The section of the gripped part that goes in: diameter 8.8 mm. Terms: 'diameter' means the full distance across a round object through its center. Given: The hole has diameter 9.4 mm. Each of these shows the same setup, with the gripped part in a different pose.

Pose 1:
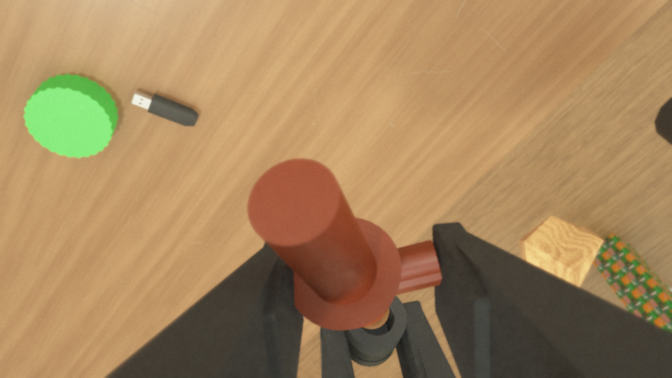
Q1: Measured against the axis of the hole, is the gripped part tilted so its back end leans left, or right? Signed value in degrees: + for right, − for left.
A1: -12.9
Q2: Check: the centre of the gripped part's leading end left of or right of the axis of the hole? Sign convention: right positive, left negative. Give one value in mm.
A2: -1.5
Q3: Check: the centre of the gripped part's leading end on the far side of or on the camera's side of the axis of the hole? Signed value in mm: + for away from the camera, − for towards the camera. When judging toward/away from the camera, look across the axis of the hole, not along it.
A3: -0.5

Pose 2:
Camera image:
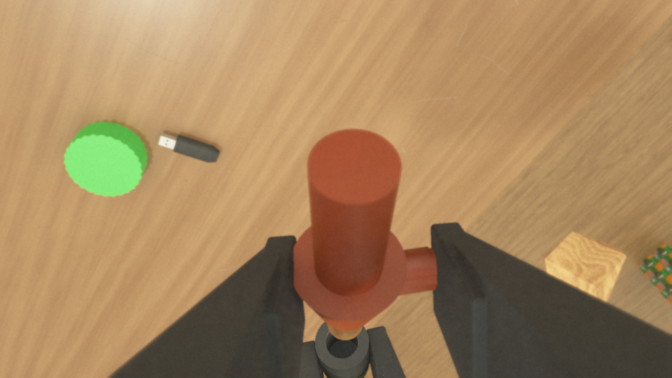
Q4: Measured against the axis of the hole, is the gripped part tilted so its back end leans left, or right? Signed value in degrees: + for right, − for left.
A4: 4.0
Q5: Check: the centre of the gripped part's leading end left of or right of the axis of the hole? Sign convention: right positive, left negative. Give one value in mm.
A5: 1.6
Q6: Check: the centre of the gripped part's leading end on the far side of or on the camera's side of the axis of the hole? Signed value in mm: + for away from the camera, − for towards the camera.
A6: -2.6

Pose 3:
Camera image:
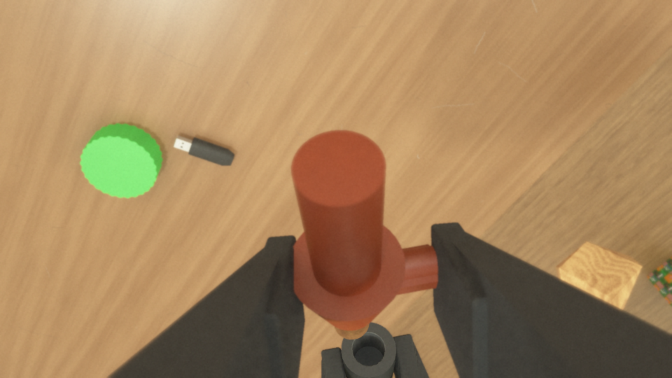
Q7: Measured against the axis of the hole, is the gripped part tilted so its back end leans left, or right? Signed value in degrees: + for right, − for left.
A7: 0.5
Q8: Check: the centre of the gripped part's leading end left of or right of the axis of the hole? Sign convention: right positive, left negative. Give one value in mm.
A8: -4.0
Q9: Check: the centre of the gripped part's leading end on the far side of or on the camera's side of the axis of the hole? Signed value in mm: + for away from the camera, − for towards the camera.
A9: 0.0

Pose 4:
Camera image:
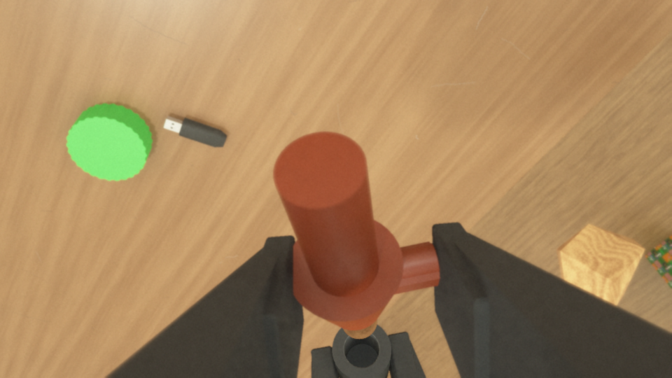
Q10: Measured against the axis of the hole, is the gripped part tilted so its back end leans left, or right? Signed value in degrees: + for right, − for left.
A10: -3.6
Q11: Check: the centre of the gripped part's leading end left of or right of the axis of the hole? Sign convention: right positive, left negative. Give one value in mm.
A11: -0.2
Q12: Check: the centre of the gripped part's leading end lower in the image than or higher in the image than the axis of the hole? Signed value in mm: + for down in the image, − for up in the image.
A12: -3.4

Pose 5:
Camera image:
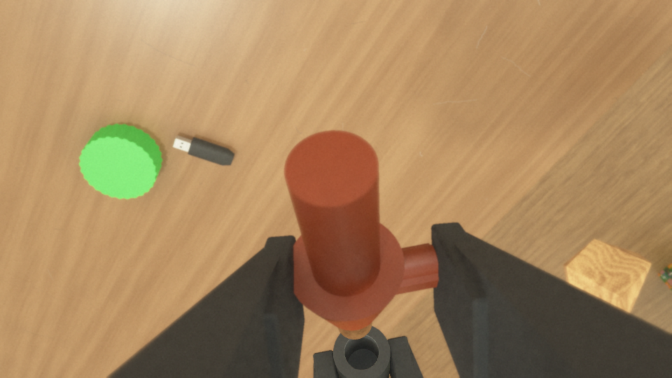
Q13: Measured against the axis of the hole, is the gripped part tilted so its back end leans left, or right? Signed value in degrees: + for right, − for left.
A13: 0.0
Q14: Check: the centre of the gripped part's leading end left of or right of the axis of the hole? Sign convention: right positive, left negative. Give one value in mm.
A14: -0.7
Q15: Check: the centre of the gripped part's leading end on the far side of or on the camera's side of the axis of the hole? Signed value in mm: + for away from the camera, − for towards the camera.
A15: 2.2

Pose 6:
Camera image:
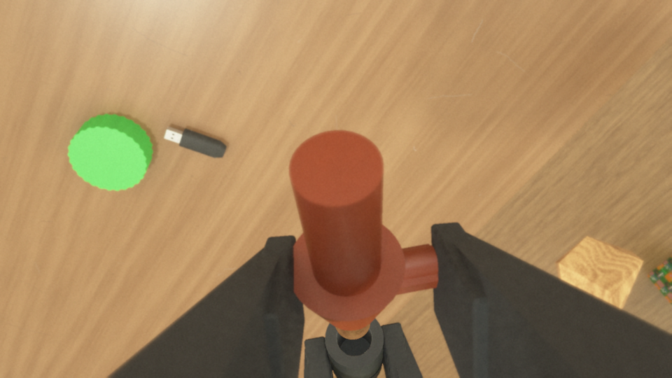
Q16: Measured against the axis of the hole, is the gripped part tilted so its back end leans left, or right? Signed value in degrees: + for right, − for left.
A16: 0.0
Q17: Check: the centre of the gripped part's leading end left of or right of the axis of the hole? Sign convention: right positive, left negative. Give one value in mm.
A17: 0.0
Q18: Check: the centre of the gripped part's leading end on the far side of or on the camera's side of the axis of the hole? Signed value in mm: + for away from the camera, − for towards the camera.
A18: 0.0

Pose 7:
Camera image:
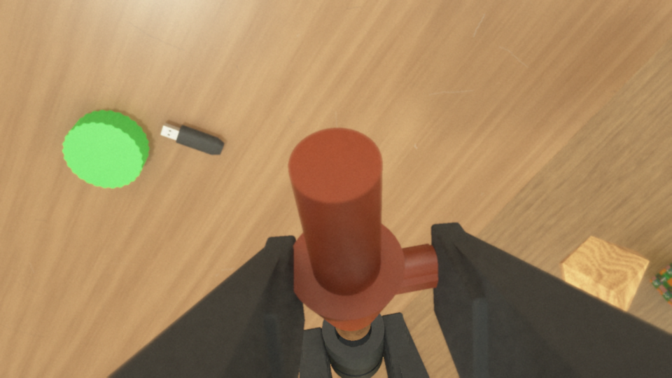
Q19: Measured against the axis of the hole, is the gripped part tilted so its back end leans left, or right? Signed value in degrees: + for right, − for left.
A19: -0.1
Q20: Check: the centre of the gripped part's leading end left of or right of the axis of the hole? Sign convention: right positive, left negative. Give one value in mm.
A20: 0.1
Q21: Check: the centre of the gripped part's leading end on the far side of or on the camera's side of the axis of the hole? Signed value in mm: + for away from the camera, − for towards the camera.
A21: 0.0

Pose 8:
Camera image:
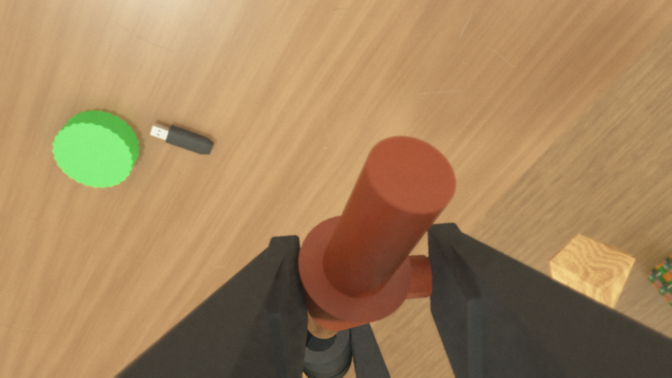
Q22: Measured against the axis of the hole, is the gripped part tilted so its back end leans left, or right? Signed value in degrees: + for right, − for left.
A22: 15.4
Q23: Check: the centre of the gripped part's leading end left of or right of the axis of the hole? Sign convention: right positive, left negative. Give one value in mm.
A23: 1.7
